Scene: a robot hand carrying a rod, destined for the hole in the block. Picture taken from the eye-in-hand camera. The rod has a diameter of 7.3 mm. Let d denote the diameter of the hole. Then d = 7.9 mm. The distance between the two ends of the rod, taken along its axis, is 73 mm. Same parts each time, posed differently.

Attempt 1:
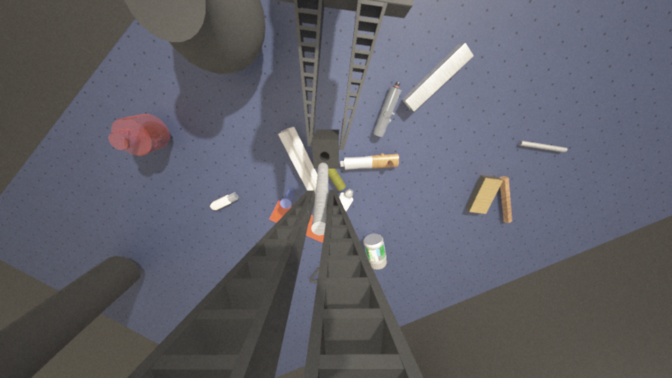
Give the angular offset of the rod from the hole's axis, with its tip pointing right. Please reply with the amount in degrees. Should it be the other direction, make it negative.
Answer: -2.5

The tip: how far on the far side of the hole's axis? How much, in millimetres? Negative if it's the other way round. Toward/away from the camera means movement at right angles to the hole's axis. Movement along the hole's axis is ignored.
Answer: 2

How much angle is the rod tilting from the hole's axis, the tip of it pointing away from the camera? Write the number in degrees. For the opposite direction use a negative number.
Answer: 0.6

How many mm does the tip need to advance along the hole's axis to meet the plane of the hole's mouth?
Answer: 20 mm

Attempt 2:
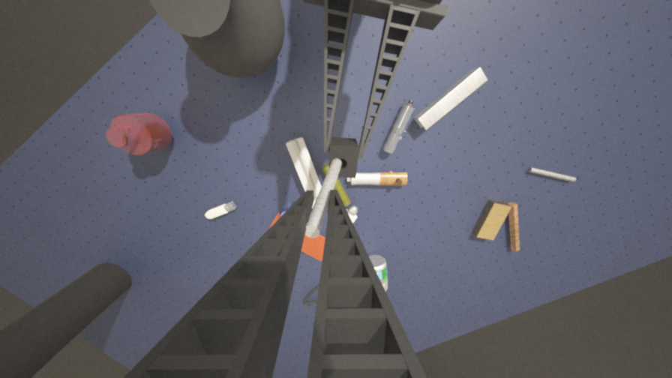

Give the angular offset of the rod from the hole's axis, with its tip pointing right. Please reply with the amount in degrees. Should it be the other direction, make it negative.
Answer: 7.8

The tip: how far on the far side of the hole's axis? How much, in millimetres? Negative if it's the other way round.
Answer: -2

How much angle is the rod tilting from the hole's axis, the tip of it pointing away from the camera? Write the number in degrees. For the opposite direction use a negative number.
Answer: -9.7

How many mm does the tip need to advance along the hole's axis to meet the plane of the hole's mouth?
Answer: Unclear from this far: roughly 0 to 11 mm. A closer look would settle it.

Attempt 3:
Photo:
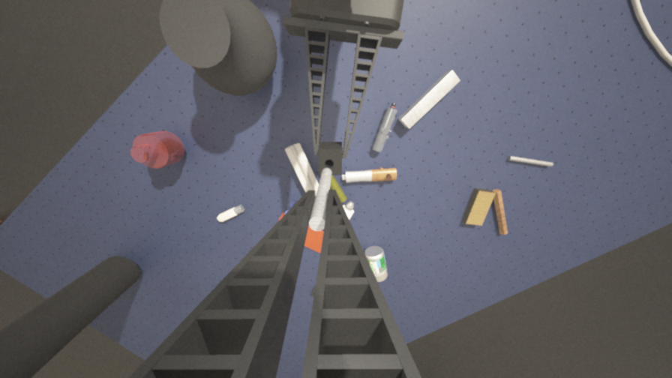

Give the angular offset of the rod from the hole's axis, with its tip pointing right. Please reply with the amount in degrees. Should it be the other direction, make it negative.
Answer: 0.2

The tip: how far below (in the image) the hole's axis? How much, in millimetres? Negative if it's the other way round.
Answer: -4

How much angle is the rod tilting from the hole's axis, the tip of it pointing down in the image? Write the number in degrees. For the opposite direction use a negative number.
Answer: -0.3

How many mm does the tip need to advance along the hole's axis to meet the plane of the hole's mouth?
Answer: Unclear from this far: roughly 24 to 46 mm. A closer look would settle it.

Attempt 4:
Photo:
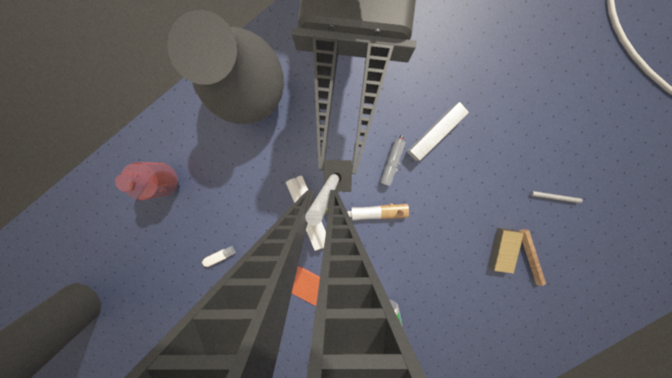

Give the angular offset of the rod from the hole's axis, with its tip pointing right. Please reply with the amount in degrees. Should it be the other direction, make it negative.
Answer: 5.0

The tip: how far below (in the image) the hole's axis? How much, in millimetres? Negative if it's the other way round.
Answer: 0

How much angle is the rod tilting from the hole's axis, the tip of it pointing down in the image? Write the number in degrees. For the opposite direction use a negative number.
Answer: -8.5

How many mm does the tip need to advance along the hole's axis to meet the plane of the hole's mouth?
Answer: Unclear when looking along the axis: roughly 0 to 9 mm. A look from the side would settle it.

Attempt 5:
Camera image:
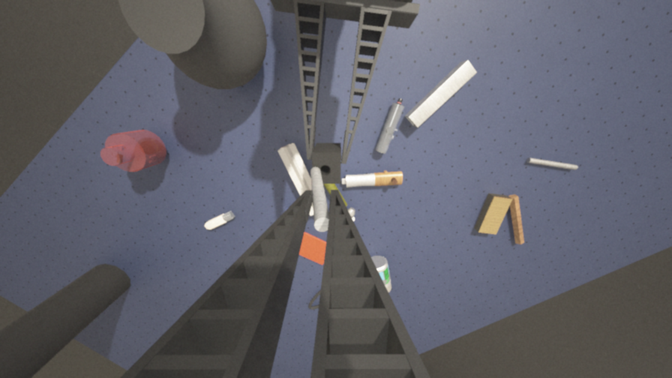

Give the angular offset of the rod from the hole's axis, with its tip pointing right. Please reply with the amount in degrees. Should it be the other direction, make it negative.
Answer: -8.3

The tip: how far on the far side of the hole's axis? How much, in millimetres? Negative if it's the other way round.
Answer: 2

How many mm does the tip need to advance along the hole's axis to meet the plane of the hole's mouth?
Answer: 1 mm

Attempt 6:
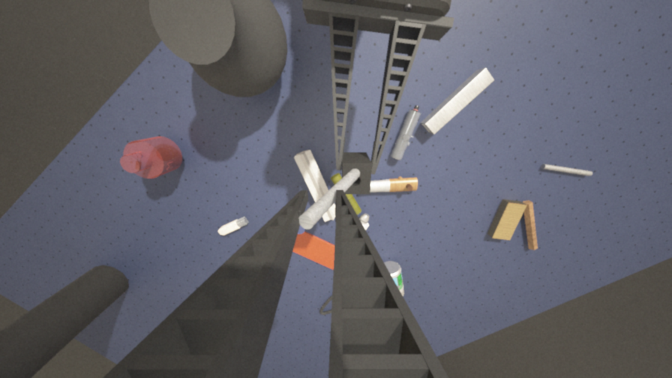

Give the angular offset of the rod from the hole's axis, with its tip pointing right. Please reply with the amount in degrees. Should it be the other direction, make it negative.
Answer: 20.6

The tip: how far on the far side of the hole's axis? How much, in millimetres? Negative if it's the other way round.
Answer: -7

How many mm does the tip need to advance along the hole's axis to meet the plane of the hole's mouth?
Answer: 1 mm

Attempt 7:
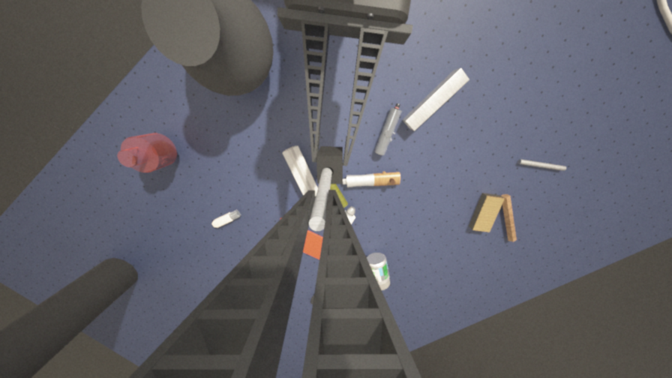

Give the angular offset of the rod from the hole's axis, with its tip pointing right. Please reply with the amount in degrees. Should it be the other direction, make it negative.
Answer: 0.0

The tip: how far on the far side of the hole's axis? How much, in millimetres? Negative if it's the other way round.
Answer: -5

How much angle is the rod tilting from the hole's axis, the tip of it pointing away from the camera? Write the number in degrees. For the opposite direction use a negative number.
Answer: 0.0

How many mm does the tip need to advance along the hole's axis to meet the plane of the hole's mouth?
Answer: Unclear from this far: roughly 5 to 24 mm. A closer look would settle it.
